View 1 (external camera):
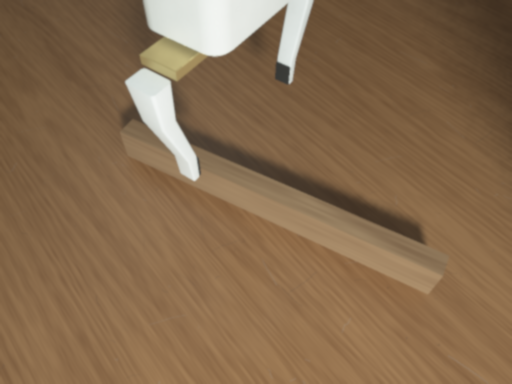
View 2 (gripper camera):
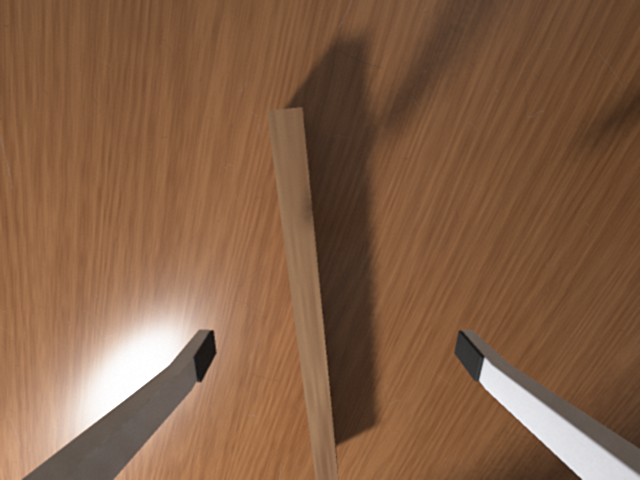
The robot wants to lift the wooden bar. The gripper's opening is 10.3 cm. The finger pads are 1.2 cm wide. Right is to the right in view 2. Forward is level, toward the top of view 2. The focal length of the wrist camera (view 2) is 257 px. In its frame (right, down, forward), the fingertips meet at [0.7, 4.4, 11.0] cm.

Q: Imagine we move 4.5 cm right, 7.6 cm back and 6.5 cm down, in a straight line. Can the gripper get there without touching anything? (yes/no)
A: no

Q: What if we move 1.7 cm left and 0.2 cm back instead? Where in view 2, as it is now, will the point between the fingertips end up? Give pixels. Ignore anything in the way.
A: [296, 346]

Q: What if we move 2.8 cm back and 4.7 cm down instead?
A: [330, 329]

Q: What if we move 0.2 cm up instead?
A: [337, 344]

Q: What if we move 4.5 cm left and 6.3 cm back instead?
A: [244, 450]
